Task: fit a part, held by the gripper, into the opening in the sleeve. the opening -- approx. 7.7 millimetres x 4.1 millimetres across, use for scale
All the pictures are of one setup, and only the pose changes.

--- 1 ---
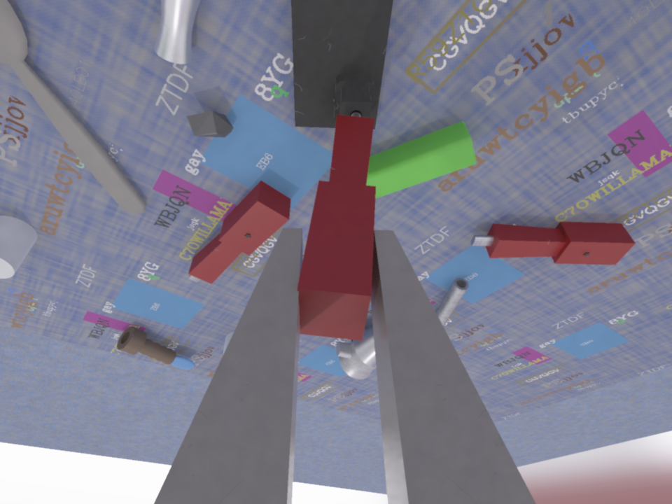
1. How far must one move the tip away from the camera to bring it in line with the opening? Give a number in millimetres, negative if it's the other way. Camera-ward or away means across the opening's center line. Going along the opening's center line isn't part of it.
-0.1

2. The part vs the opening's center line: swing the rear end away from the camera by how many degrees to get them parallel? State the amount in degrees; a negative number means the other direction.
2

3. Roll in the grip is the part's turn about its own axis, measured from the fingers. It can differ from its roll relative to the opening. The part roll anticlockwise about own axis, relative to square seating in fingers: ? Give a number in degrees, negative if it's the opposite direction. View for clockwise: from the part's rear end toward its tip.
0
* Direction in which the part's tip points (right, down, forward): [0.10, -0.74, 0.67]

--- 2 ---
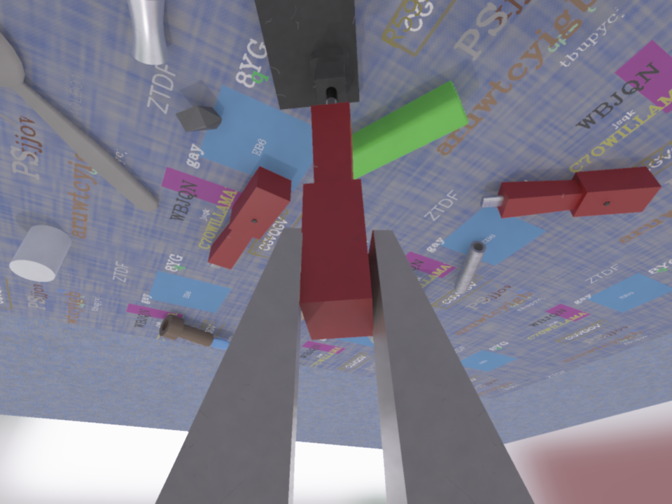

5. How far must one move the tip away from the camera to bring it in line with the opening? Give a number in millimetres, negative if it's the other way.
0.0

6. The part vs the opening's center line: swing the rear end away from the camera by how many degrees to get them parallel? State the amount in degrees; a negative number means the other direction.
0

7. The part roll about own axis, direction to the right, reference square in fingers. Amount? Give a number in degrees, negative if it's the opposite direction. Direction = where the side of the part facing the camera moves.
-8
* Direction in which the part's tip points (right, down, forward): [-0.03, -0.80, 0.60]

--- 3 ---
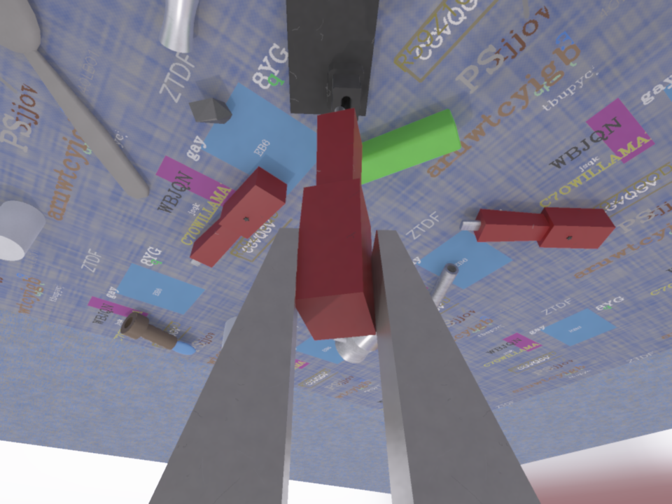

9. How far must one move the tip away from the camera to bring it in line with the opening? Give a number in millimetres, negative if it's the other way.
4.4

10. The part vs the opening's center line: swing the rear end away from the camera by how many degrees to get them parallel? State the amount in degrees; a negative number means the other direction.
-1

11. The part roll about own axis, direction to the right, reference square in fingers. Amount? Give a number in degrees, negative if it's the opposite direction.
-16
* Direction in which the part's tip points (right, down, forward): [0.02, -0.77, 0.64]

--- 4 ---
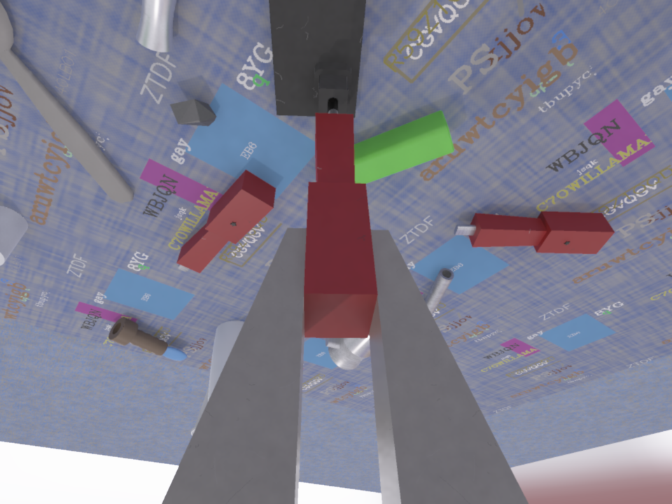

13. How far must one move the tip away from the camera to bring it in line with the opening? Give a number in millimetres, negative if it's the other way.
0.0

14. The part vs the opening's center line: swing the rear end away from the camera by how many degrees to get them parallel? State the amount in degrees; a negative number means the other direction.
0

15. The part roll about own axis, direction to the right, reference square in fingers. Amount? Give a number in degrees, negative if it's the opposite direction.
0
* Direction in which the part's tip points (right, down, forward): [-0.02, -0.75, 0.66]
